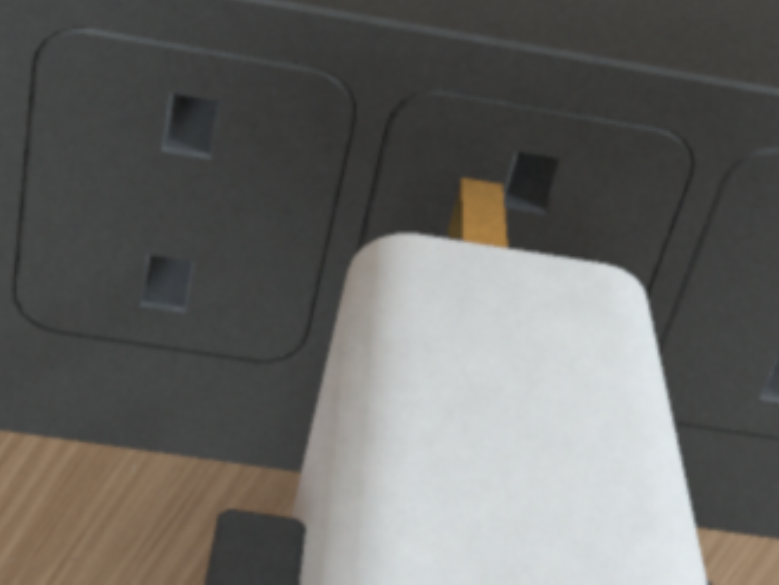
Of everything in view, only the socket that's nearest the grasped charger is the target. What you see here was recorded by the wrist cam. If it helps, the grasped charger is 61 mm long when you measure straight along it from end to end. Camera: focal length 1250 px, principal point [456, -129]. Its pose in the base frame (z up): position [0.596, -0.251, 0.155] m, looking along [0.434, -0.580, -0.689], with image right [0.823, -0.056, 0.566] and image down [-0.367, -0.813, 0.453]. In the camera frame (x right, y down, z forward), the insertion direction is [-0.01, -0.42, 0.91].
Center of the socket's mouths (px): [508, 260]
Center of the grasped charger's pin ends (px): [451, 288]
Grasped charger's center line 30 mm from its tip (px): [456, 560]
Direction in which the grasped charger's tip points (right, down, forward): [-0.02, -0.42, 0.91]
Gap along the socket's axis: 11.1 mm
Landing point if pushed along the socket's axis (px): [450, 215]
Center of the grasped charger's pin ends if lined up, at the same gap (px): [513, 335]

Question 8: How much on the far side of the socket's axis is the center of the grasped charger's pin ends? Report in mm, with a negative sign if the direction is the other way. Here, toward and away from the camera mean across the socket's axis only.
-6.7

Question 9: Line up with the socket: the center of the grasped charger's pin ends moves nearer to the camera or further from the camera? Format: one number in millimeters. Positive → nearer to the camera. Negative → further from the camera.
-6.7

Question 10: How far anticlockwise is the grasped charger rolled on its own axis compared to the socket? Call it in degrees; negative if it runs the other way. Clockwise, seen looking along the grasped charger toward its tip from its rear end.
0

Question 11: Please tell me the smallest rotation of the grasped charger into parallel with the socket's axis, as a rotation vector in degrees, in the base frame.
[0, 0, 0]

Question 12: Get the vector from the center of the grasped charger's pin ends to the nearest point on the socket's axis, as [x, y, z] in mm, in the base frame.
[4.4, -6.7, 4.4]

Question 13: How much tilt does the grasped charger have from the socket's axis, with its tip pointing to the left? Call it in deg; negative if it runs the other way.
0

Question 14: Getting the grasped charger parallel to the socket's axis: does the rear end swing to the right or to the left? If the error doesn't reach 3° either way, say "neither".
neither
